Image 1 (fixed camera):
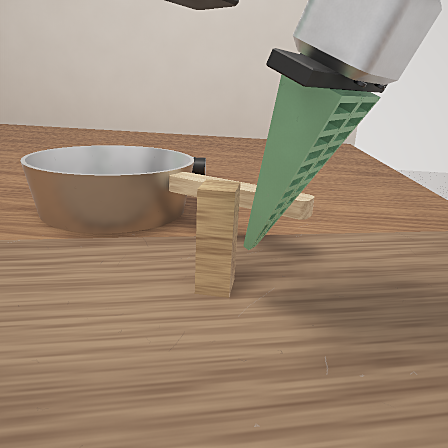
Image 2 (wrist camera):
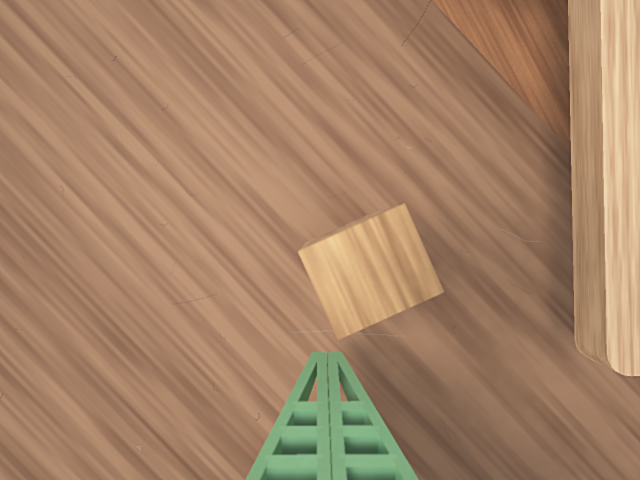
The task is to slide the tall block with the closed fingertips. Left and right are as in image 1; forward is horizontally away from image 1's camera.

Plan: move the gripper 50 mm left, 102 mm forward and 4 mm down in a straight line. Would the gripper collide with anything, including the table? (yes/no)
yes
